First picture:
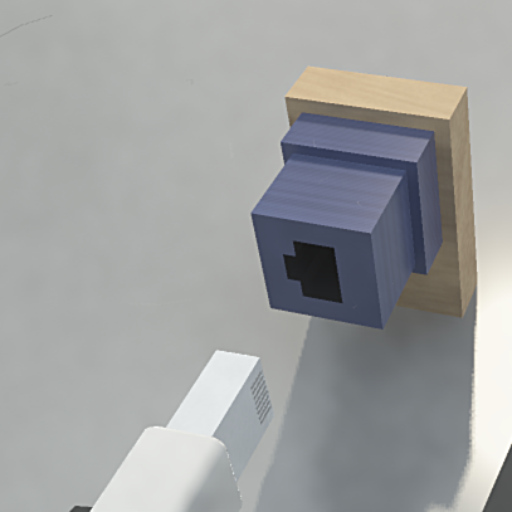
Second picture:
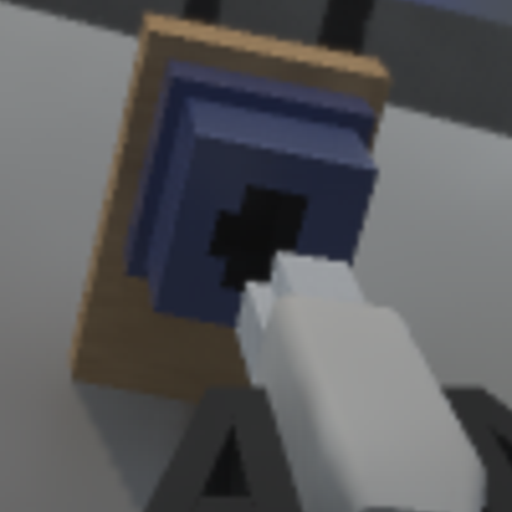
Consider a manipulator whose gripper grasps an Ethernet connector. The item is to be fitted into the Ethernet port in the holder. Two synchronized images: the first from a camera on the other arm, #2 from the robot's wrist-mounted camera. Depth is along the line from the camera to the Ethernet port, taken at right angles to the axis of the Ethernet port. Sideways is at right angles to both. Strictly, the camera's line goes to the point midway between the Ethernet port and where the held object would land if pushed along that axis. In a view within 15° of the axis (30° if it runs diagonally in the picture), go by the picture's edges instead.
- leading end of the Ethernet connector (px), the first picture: (246, 381)
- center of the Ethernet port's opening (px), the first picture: (318, 272)
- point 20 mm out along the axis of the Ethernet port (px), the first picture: (263, 363)
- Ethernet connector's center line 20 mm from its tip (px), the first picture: (177, 496)
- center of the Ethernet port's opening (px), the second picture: (264, 242)
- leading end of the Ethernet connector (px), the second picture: (297, 313)
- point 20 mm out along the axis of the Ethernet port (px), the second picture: (287, 309)
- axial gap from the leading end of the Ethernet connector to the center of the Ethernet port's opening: 25.0 mm
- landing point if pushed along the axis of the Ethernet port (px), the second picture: (267, 229)
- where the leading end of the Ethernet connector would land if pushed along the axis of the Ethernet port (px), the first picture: (316, 265)
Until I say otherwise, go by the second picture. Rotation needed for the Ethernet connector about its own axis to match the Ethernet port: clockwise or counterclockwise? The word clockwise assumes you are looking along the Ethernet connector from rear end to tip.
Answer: clockwise
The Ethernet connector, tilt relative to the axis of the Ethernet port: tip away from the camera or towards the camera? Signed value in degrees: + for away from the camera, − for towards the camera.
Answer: 1
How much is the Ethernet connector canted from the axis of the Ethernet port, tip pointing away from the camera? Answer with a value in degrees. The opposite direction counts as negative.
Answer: 1
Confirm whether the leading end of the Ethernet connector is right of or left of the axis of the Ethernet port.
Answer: right
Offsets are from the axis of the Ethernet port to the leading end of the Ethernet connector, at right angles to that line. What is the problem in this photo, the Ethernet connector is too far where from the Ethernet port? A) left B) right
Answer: B
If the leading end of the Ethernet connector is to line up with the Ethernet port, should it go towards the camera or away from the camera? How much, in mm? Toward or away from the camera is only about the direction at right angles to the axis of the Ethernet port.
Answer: away, 1.3 mm
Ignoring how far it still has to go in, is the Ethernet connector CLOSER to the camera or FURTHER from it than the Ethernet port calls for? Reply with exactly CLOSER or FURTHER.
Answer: CLOSER
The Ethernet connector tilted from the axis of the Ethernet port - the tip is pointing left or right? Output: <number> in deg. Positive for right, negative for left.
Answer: -1
